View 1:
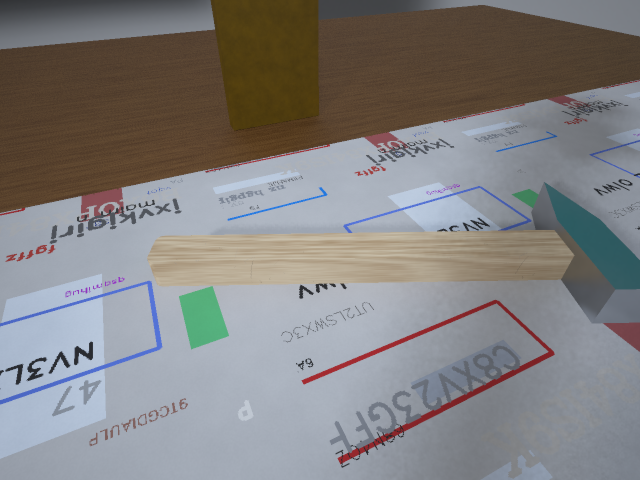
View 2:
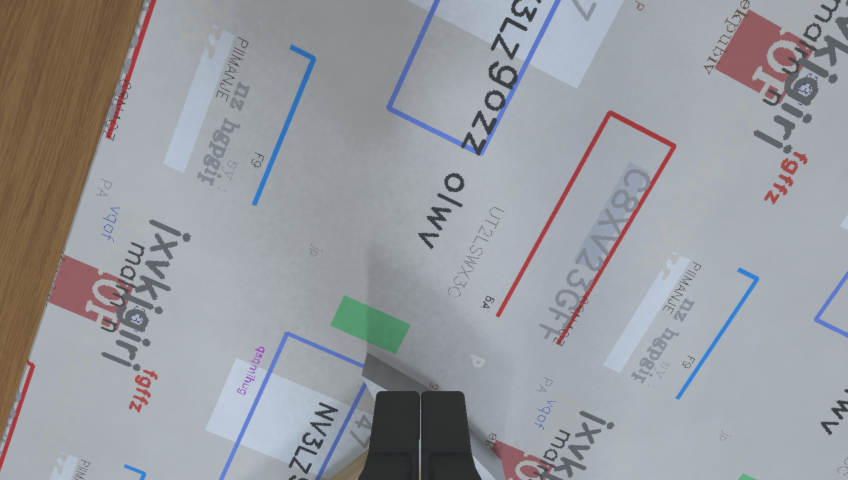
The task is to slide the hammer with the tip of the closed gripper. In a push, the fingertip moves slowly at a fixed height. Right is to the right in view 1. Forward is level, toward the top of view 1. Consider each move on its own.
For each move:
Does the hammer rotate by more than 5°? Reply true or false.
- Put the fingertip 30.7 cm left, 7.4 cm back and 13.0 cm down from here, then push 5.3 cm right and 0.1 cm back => false
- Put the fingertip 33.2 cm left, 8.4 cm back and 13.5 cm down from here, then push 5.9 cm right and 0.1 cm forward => false
